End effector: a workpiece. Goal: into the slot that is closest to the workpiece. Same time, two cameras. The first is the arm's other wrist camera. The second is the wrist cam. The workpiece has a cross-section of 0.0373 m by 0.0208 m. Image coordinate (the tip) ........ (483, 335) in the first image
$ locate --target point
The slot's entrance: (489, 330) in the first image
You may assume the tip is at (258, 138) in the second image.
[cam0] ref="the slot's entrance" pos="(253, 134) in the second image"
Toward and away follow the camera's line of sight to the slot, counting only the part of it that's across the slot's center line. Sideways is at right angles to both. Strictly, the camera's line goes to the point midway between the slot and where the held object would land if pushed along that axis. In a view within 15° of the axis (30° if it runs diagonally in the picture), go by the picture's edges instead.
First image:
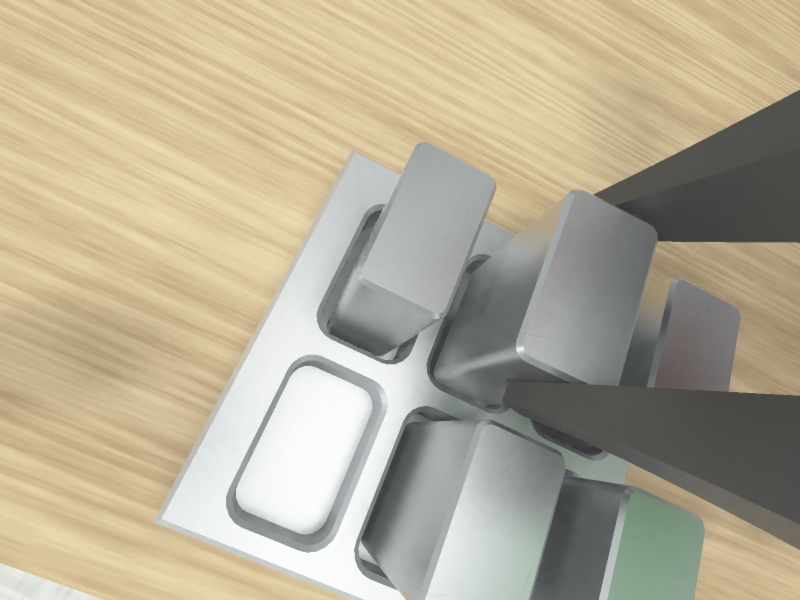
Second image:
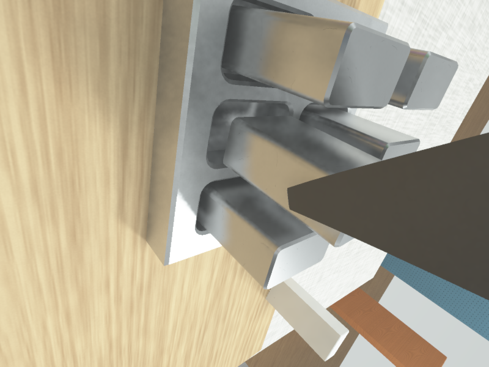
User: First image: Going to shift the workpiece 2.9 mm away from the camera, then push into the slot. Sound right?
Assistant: Not yet. Swing the workpiece's rear end 3.2° away from the camera, pivoting on its tip. Then make that move, and push it straight in.
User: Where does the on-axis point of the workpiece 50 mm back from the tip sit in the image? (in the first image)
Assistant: (574, 295)
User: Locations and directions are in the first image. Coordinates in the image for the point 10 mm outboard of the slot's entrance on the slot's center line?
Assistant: (504, 324)
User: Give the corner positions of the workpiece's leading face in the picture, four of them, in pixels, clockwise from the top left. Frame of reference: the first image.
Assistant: (475, 270), (529, 296), (492, 403), (433, 376)
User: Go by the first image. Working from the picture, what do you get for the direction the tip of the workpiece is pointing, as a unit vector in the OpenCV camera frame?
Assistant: [-0.20, 0.23, 0.95]
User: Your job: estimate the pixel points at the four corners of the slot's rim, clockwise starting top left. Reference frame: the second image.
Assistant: (217, 102), (294, 104), (279, 157), (206, 167)
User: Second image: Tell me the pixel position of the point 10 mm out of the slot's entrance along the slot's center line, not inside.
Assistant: (269, 143)
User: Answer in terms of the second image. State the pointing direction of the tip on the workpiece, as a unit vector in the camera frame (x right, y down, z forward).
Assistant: [-0.65, -0.49, 0.58]
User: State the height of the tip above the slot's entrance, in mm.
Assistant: 1.2 mm
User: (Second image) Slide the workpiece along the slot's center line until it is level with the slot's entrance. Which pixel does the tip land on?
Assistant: (256, 137)
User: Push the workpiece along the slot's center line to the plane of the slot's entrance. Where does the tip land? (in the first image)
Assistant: (482, 335)
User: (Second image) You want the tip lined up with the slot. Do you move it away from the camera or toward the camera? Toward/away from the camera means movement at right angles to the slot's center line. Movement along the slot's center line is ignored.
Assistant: Toward
